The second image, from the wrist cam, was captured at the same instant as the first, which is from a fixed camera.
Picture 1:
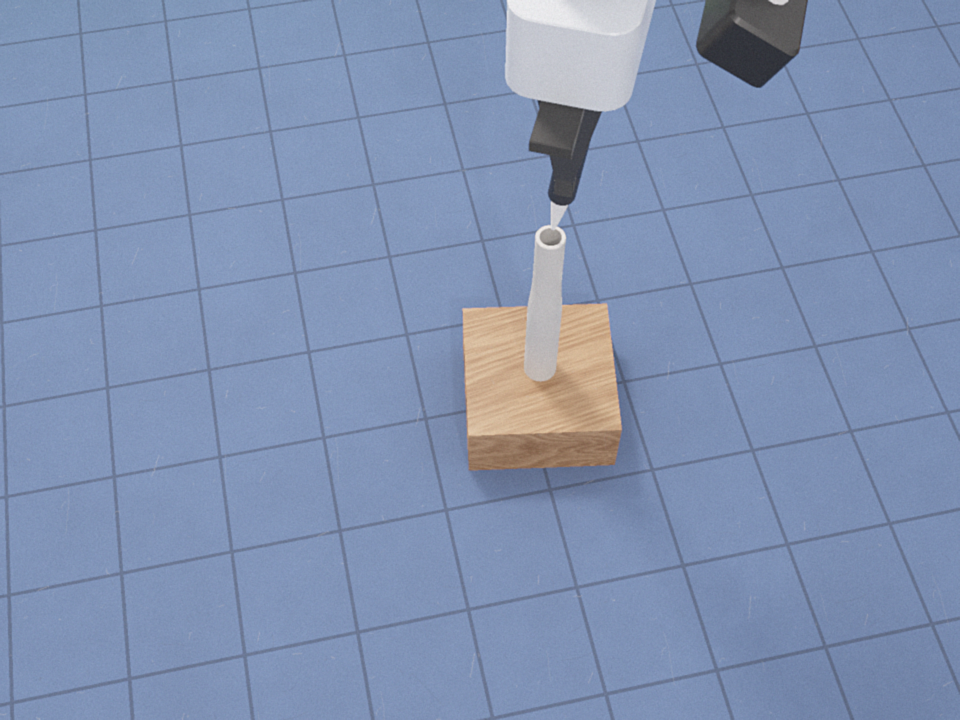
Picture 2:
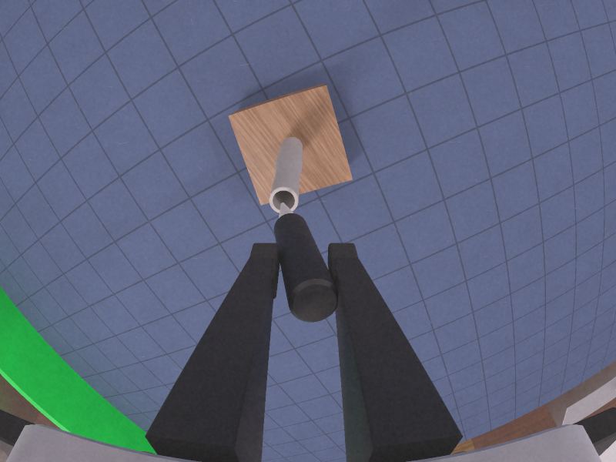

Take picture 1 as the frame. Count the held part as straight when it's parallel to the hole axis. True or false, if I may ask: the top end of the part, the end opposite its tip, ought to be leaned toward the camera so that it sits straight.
False
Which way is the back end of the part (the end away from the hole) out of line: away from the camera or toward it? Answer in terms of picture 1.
Toward it
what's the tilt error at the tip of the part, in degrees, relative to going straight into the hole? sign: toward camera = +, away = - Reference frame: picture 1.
-9°
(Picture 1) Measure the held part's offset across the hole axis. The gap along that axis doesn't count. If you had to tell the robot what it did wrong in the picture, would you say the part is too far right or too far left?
I'd say it's too far right.
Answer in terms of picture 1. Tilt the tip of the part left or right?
Right
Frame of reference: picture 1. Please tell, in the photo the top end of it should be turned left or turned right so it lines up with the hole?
left
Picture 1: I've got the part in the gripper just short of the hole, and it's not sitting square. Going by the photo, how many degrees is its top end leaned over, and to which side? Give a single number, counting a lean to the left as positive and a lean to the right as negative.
-4°
